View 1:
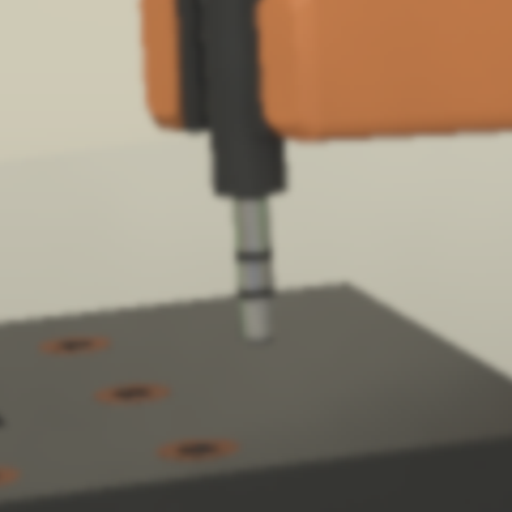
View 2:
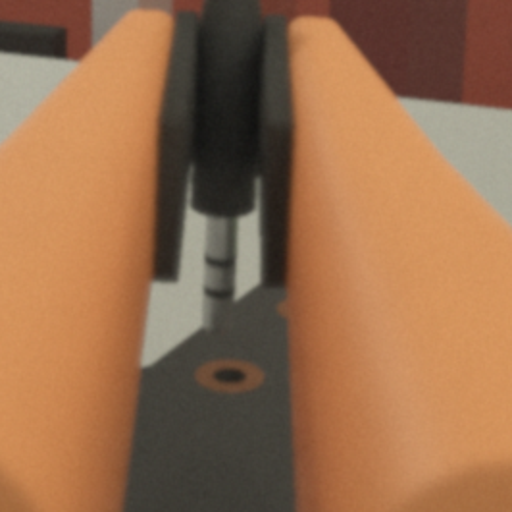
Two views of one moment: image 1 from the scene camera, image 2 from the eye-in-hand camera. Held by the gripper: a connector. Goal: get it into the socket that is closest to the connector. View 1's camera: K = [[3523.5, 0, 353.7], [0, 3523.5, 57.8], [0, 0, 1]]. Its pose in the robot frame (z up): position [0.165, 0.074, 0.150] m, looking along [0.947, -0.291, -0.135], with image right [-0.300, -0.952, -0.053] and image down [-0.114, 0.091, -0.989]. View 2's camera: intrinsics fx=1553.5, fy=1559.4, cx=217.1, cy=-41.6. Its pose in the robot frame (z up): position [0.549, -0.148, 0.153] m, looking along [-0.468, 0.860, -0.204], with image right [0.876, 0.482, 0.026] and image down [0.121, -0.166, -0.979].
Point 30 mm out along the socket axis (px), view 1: [178, 128]

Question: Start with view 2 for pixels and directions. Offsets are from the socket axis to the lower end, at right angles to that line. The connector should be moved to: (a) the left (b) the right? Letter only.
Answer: b
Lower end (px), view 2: [217, 328]
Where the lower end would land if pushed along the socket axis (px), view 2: [215, 405]

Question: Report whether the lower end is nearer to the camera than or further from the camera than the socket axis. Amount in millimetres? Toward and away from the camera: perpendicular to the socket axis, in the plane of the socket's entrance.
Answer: Nearer, 7.1 mm

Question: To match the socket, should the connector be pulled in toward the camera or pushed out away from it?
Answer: Pushed out
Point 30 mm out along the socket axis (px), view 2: [237, 122]
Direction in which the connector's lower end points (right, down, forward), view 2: [-0.04, 0.97, 0.22]
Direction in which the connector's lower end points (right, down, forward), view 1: [0.05, 0.99, 0.11]
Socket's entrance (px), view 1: [198, 449]
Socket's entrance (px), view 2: [229, 376]
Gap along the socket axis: 9.1 mm

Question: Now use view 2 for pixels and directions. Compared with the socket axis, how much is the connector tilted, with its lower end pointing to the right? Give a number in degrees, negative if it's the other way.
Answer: -0.8

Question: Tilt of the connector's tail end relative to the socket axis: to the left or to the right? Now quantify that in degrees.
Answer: Right, 0.8°
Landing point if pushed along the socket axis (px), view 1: [264, 435]
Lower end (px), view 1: [258, 340]
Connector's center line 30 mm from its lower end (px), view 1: [240, 20]
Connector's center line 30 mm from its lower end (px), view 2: [229, 60]
